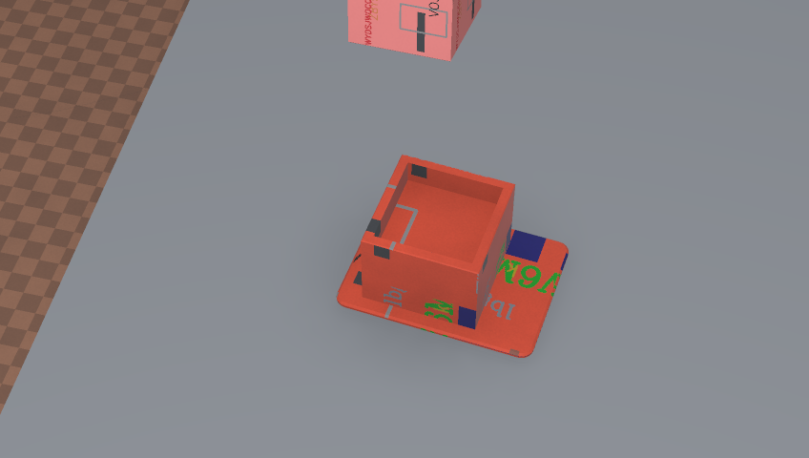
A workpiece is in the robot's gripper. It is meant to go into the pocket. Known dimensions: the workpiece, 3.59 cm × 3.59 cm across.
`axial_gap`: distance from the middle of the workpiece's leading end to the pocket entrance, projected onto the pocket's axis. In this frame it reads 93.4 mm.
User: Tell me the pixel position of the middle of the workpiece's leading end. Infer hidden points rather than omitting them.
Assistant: [415, 24]
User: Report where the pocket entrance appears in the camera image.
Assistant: [439, 211]
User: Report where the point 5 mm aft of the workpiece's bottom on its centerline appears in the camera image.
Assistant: [416, 12]
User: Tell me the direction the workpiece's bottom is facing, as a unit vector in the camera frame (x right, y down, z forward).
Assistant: [-0.01, 0.77, 0.64]
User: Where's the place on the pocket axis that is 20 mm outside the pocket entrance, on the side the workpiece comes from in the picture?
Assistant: [440, 177]
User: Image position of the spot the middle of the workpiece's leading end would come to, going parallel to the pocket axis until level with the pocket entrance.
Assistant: [413, 200]
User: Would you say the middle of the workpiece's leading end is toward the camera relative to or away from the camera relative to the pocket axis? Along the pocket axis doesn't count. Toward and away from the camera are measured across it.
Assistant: away
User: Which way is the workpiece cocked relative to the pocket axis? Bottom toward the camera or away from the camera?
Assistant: toward
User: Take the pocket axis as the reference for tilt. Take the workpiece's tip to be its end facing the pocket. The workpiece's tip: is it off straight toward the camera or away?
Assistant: Toward, by 11.4°.
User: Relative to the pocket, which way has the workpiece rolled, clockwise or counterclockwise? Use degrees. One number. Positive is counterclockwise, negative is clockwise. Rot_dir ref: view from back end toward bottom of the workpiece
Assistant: 1.0
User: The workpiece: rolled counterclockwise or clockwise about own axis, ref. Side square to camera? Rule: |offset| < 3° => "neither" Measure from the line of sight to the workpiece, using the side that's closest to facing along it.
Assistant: clockwise
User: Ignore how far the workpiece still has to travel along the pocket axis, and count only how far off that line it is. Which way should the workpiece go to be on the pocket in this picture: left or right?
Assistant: right
